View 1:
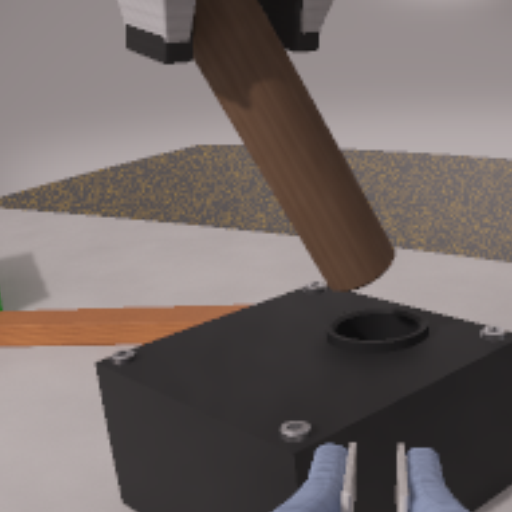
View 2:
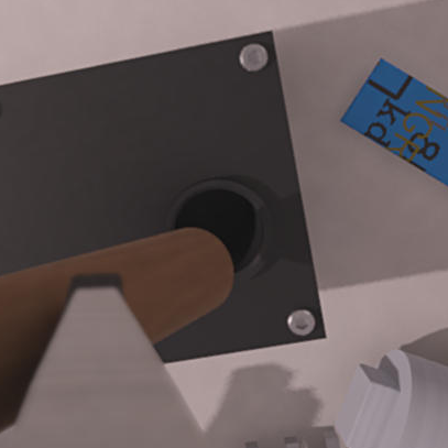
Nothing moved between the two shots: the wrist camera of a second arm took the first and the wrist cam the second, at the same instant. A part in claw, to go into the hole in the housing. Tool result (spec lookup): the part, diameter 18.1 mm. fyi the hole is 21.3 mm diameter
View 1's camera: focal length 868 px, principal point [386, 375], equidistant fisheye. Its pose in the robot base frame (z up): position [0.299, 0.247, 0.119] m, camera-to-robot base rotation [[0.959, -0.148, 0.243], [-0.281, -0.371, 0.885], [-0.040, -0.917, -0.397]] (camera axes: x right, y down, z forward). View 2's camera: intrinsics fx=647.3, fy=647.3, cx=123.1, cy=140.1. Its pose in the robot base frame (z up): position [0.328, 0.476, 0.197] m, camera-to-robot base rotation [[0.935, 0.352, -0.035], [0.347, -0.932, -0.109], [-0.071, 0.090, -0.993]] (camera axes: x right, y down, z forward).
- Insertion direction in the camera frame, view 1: [0.04, 0.92, 0.40]
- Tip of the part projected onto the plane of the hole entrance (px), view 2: [192, 249]
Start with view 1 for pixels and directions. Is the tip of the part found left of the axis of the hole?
Yes
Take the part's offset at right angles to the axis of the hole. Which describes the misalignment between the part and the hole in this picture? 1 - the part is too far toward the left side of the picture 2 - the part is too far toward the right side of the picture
1
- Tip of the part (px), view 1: [363, 271]
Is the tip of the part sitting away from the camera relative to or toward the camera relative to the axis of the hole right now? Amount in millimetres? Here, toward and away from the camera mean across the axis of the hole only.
Toward, 7 mm
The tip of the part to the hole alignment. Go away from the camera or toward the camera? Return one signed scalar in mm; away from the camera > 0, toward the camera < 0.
+7
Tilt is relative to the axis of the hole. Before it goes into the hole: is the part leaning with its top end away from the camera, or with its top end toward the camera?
toward
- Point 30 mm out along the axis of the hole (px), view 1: [371, 208]
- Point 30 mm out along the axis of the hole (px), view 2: [230, 270]
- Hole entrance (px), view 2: [218, 233]
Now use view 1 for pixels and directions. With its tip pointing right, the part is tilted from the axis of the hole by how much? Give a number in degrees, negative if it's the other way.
+23.9
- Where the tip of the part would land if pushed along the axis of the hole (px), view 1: [366, 334]
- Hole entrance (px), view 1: [377, 324]
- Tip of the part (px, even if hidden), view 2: [195, 269]
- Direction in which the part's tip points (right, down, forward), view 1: [0.43, 0.73, 0.52]
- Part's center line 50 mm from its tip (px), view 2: [60, 324]
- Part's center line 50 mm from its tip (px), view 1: [261, 91]
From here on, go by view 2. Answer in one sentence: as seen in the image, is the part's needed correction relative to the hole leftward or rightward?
Its needed correction is rightward.
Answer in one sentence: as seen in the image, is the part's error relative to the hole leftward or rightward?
Its error is leftward.
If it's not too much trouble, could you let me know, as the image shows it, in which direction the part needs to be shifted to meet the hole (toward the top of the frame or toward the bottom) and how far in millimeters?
Toward the top of the frame, 4 mm
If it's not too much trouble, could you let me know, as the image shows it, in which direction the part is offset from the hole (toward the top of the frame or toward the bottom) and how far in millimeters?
Toward the bottom of the frame, 4 mm
